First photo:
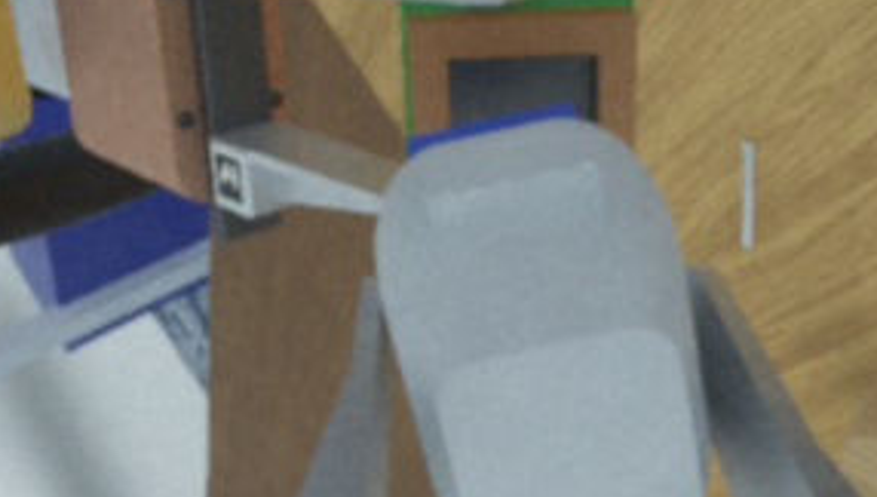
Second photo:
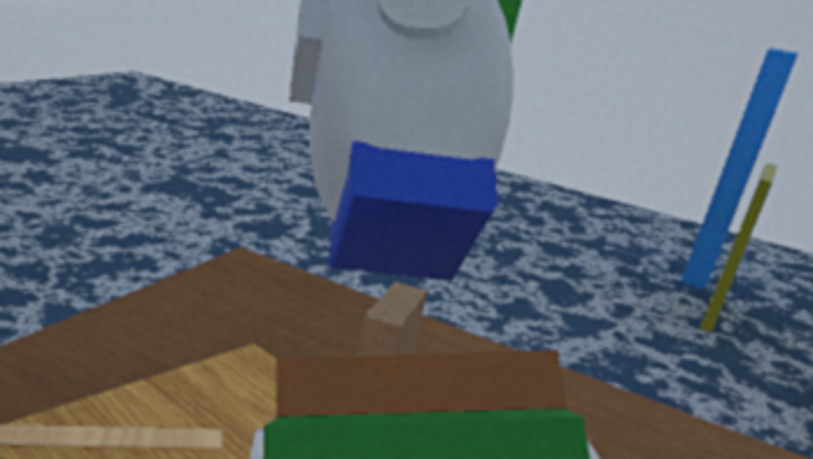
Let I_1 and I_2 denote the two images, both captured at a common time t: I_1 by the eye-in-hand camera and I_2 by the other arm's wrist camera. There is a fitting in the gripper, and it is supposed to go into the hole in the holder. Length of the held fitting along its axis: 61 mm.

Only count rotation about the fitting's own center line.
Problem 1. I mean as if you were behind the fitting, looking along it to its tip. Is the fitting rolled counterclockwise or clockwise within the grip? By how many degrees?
Counterclockwise, 10°
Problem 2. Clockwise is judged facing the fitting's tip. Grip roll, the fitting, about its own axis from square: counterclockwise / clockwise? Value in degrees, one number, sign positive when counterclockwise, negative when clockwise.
-10
